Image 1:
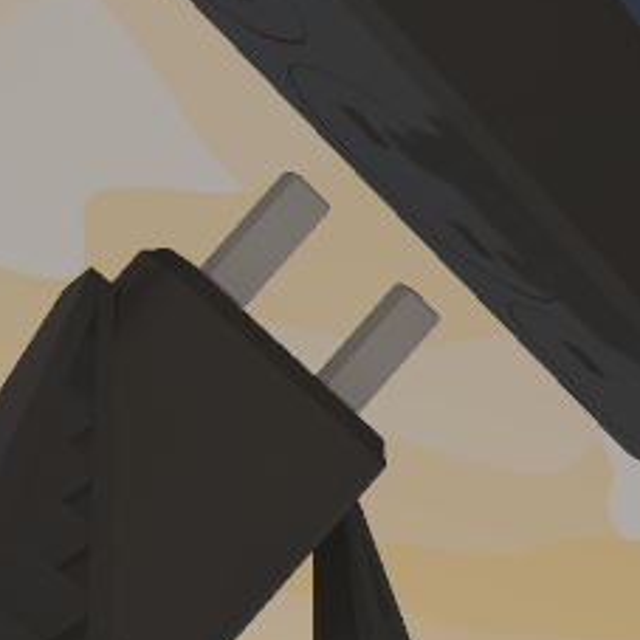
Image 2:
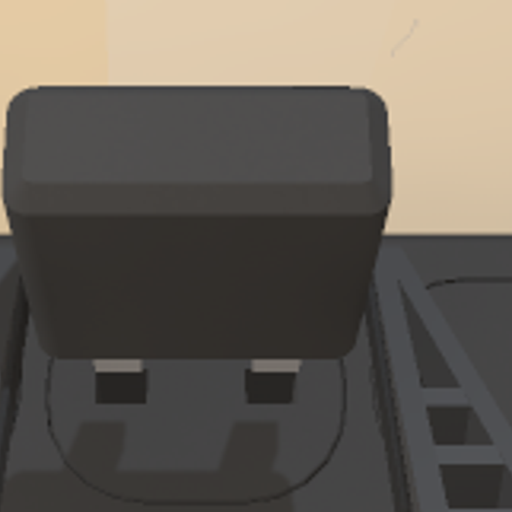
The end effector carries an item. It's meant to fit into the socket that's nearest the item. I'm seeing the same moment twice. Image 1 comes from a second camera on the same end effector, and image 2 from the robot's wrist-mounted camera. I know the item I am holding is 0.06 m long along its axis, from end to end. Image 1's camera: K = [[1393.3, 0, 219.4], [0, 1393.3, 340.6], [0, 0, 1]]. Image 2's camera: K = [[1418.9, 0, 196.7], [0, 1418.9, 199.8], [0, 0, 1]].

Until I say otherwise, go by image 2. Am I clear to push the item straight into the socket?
Yes. It's lined up and straight, so slide it straight in.
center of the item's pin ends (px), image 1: [366, 244]
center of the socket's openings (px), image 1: [420, 185]
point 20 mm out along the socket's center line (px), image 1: [315, 304]
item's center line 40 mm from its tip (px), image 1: [156, 484]
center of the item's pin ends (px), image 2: [197, 359]
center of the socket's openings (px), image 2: [196, 386]
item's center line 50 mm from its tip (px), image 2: [197, 184]
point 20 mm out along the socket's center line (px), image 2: [196, 331]
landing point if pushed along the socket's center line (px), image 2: [197, 386]
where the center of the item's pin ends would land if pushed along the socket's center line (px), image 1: [419, 184]
